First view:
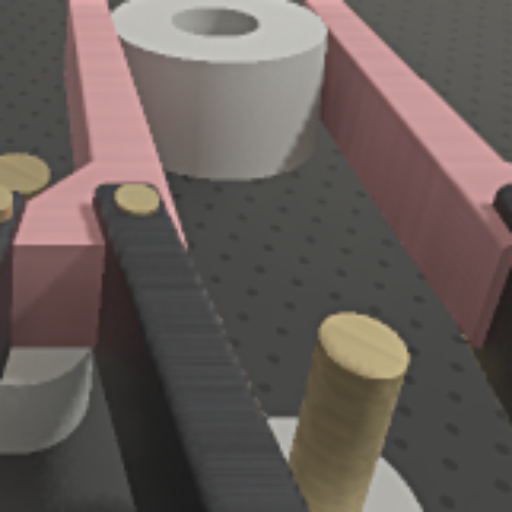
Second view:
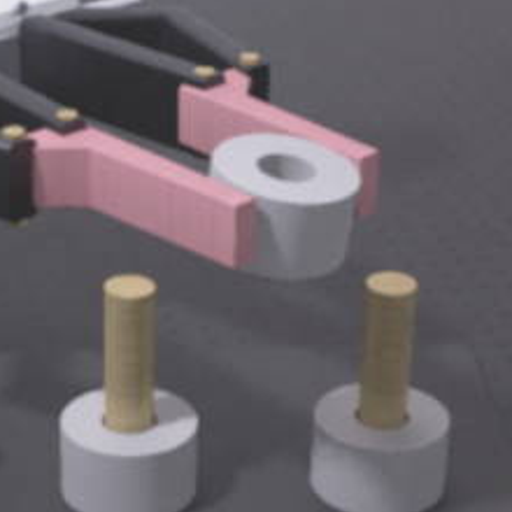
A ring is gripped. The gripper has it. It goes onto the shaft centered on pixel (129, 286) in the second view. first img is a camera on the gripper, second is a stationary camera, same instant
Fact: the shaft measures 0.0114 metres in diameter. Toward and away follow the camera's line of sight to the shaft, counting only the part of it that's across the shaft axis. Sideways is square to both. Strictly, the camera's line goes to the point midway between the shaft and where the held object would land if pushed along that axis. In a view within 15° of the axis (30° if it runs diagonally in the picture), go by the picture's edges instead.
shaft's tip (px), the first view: (363,344)
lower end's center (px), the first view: (209,129)
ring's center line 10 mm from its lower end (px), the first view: (212,72)
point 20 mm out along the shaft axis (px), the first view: (394,231)
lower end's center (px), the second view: (272,243)
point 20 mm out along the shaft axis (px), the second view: (130,204)
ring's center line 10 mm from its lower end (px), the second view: (280,202)
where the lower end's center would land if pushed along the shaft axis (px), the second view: (269,308)
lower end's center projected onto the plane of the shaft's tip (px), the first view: (198,208)
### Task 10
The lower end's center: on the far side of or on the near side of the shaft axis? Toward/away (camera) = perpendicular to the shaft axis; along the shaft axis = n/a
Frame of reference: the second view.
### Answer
near side
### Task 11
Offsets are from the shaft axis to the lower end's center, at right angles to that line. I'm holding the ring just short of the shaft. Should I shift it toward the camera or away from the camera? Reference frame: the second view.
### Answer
I should shift it away from the camera.
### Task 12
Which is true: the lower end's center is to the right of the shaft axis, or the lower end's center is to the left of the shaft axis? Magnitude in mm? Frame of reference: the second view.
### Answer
31.3 mm right
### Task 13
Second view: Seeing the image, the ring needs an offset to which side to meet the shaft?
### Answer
The left
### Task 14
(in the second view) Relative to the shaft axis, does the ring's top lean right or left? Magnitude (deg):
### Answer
7° right
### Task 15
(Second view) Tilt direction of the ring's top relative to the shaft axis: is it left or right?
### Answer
right
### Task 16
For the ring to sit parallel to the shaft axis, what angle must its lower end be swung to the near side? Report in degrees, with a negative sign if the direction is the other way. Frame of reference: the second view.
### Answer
+3
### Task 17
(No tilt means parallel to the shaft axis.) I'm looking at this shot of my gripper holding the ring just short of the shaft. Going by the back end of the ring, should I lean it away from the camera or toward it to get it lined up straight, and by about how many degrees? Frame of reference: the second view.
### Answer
Away from the camera, 3°
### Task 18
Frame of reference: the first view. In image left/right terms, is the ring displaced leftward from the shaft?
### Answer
Yes
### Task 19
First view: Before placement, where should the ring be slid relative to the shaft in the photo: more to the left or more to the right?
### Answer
It should be slid more to the right.
